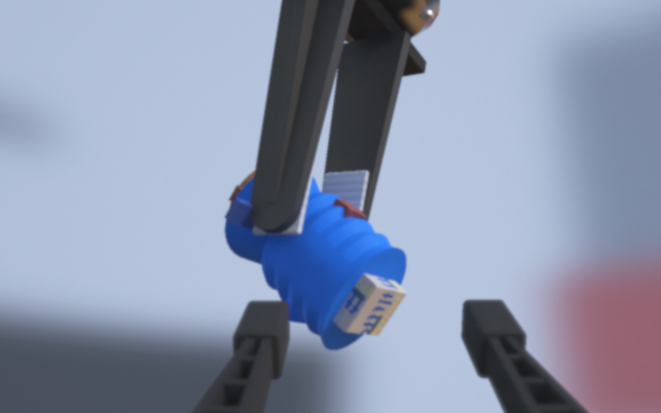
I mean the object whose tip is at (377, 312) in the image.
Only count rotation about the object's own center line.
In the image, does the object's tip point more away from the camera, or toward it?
Toward
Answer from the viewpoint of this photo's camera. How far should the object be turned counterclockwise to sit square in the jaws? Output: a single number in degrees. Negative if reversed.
-8
